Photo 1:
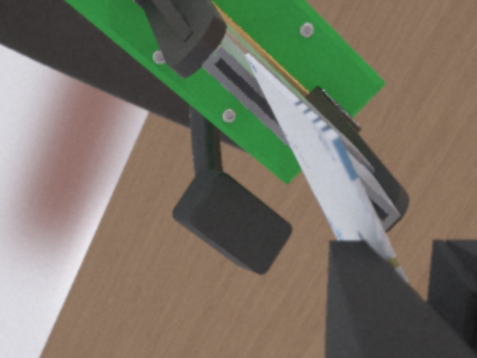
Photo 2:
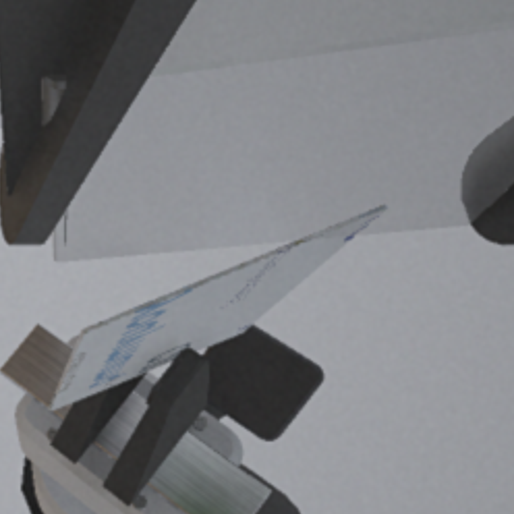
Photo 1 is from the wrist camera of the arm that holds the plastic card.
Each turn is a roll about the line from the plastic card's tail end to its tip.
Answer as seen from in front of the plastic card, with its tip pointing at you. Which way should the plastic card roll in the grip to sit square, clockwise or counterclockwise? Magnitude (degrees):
counterclockwise, 27 deg
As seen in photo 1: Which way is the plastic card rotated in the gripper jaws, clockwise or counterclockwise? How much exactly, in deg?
counterclockwise, 27 deg
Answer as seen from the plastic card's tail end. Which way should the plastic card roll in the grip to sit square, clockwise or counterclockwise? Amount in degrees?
clockwise, 27 deg
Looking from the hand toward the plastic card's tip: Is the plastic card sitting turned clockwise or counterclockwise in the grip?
counterclockwise
